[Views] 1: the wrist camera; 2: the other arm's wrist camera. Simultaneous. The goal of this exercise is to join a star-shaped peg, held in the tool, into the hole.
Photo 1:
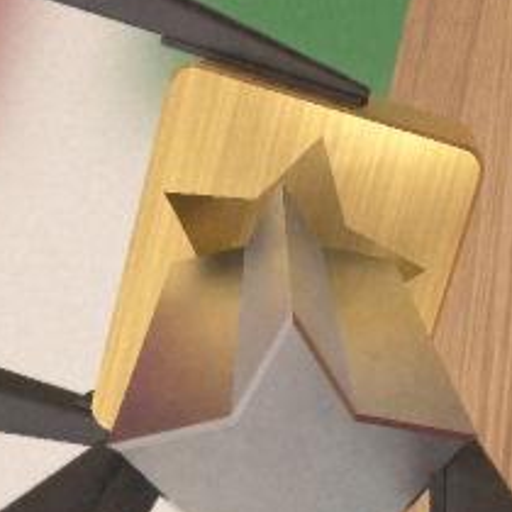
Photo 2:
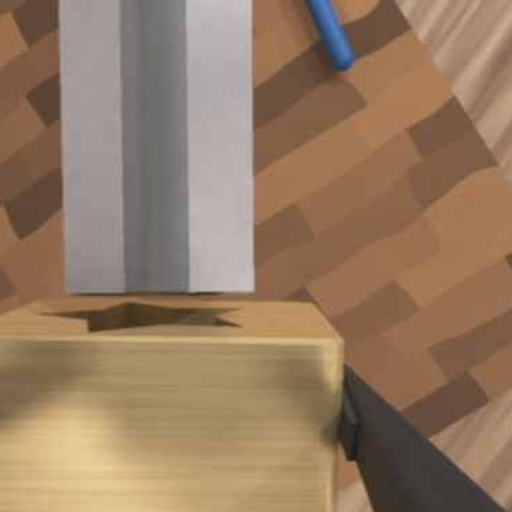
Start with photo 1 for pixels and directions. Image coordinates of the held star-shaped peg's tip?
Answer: [283, 295]

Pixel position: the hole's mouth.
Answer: [284, 273]

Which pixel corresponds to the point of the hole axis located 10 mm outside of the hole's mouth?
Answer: [278, 284]

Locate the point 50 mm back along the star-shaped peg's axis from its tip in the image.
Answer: [289, 378]

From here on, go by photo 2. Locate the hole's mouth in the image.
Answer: [148, 315]

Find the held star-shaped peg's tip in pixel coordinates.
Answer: [163, 296]

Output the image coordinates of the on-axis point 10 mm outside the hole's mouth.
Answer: [147, 264]

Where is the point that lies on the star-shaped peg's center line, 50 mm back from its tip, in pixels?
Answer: [159, 36]

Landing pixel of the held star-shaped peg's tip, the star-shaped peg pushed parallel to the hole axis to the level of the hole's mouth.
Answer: [163, 314]

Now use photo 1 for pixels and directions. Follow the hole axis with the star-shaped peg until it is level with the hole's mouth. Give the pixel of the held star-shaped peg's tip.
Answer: [286, 291]

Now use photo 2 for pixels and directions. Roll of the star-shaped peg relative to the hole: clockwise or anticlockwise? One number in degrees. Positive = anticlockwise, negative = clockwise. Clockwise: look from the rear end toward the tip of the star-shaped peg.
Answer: +16

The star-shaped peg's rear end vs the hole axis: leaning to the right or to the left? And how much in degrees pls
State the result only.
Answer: Left, 1°

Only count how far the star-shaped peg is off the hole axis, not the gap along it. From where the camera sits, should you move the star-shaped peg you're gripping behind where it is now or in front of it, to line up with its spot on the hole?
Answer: In front

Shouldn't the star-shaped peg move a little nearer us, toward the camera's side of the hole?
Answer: Yes

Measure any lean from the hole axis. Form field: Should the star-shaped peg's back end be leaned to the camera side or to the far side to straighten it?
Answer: The back end should be leaned 7° to the camera side.

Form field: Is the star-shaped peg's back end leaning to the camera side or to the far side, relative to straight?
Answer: The back end leans 7° to the far side.

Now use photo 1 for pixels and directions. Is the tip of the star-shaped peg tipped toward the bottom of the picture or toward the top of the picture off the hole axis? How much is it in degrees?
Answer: Up, 1°

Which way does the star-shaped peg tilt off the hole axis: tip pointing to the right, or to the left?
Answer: Left
